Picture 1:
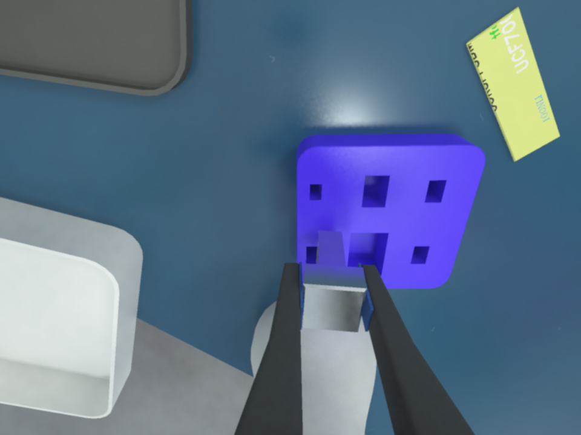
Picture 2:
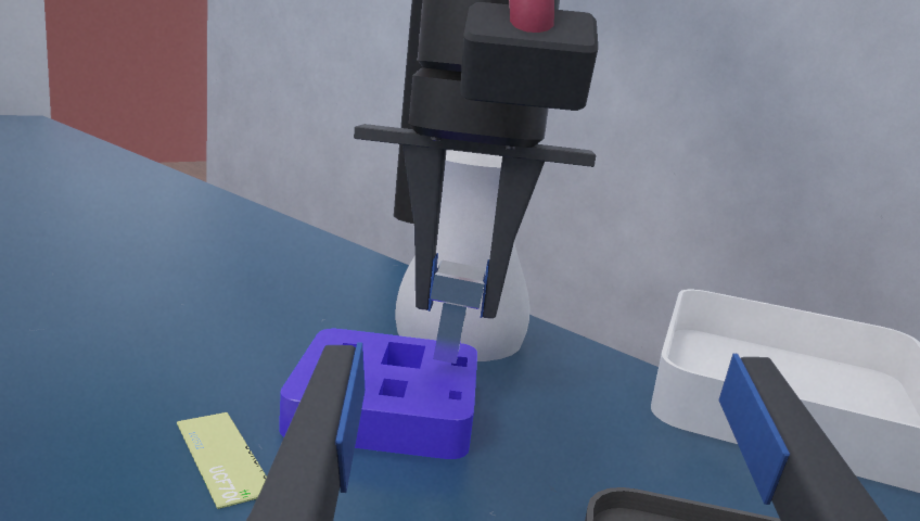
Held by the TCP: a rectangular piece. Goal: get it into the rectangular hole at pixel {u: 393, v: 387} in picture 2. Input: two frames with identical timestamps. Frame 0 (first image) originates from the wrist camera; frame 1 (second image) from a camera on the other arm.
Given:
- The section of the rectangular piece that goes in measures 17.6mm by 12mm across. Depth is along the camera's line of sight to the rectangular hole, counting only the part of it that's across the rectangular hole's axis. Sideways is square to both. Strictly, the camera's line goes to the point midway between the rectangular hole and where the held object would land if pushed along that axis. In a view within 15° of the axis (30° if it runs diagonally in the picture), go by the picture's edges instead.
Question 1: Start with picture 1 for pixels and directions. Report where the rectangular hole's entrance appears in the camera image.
[375, 191]
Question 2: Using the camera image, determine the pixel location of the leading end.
[328, 245]
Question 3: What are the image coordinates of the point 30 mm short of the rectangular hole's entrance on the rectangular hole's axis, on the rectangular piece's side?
[390, 221]
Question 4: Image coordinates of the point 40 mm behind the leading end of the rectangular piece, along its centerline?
[331, 298]
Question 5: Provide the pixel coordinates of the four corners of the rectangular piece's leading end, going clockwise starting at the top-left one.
[318, 230], [342, 231], [338, 259], [316, 257]
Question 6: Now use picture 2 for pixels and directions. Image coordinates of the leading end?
[446, 354]
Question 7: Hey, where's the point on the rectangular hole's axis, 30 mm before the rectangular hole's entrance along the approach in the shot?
[398, 331]
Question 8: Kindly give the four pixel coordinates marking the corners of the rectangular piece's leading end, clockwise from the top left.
[437, 346], [458, 350], [455, 363], [432, 359]
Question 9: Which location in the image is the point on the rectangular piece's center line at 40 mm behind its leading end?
[459, 283]
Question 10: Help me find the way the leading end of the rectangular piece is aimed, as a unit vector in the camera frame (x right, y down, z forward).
[-0.17, 0.94, 0.28]
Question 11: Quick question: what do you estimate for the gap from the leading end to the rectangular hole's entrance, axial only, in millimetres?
9 mm
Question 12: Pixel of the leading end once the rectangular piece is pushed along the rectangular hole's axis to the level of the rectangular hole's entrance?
[444, 370]
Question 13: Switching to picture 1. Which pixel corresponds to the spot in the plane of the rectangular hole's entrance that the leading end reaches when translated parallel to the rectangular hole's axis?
[327, 236]
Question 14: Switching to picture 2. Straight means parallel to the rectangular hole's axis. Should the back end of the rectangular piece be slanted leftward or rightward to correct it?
It should be slanted leftward.
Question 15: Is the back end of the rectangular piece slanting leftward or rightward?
It slants rightward.
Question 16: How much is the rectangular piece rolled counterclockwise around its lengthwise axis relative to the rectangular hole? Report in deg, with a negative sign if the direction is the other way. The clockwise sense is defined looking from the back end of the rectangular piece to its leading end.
-2
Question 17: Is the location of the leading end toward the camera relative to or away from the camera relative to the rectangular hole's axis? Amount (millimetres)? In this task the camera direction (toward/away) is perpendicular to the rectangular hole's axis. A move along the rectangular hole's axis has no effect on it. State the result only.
Away, 25 mm
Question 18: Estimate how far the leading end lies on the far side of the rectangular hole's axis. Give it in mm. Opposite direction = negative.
+25
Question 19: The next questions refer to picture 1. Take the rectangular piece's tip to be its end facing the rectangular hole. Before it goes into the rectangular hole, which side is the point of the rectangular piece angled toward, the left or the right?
It's angled toward the right.
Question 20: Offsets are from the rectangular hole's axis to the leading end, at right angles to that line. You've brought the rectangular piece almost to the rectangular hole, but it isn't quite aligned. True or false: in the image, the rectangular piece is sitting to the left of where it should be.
True
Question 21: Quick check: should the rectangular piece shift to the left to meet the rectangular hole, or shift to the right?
It should shift to the right.
